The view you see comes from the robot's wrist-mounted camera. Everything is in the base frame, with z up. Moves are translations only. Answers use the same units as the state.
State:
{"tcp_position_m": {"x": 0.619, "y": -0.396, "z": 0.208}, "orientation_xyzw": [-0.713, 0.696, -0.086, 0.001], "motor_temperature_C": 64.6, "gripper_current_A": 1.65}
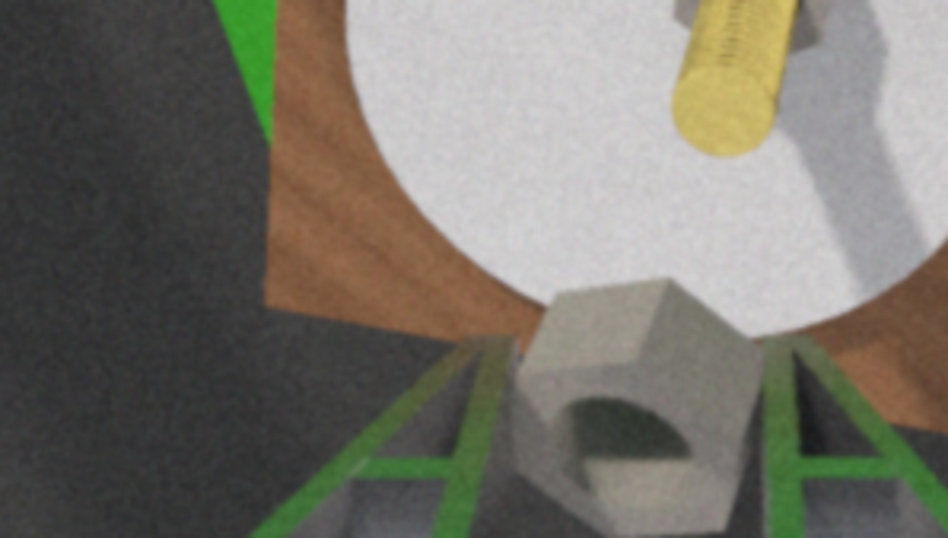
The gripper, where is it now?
{"x": 0.619, "y": -0.396, "z": 0.208}

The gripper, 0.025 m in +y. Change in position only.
{"x": 0.000, "y": 0.025, "z": 0.000}
